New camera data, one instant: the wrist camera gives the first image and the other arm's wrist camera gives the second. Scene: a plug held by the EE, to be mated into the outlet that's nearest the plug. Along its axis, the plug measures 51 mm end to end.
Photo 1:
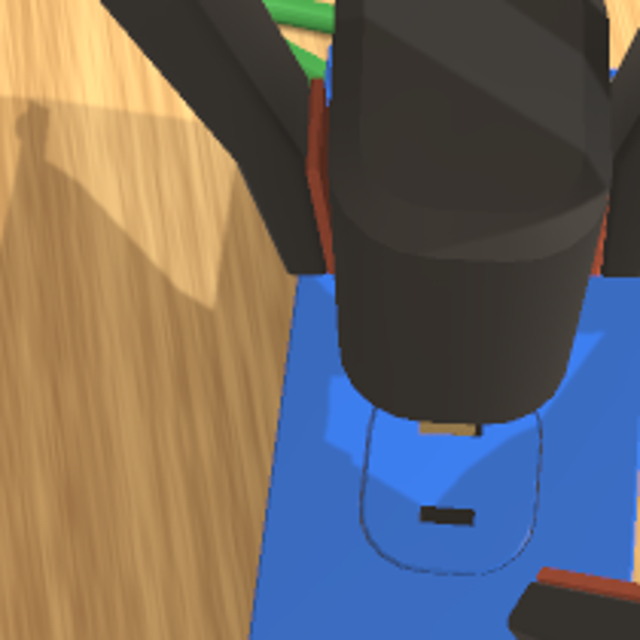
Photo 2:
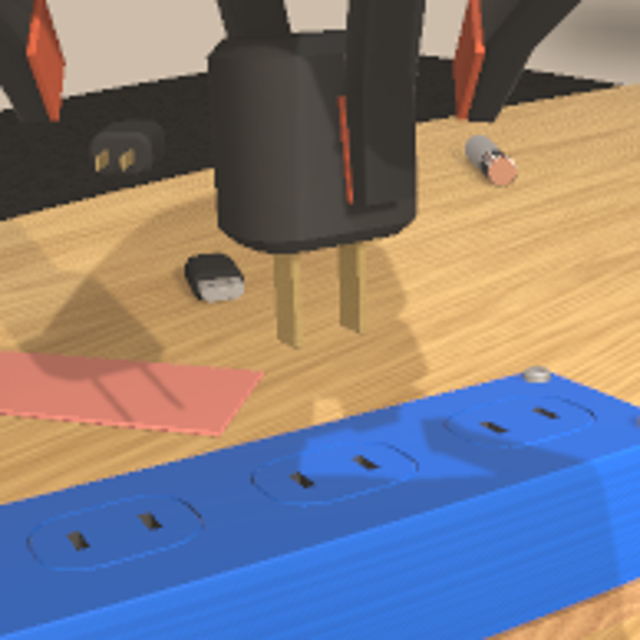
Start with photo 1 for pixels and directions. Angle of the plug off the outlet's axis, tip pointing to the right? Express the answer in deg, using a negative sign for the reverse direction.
-4
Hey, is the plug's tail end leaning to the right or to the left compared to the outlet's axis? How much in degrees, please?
4 degrees right
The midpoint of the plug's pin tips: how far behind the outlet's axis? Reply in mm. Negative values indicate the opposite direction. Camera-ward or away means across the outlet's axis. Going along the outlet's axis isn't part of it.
0.0
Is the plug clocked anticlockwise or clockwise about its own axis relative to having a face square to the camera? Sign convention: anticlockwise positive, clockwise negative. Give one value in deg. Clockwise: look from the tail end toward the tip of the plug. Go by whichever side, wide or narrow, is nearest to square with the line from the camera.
3
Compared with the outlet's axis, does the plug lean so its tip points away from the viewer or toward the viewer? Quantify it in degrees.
0 degrees
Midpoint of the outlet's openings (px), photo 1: (451, 471)
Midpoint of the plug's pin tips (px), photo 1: (447, 379)
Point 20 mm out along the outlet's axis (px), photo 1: (448, 399)
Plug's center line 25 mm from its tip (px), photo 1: (457, 254)
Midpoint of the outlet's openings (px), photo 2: (334, 471)
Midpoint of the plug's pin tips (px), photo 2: (322, 337)
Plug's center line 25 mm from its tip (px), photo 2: (317, 193)
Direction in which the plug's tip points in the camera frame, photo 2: [0.05, 0.92, 0.40]
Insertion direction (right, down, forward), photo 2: [0.09, 0.93, 0.35]
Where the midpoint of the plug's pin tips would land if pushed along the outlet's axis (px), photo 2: (333, 471)
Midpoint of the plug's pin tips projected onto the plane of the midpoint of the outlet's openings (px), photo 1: (450, 471)
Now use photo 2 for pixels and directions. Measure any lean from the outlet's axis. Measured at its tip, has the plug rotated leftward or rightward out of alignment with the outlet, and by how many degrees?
Leftward, 2°
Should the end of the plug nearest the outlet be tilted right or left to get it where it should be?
right
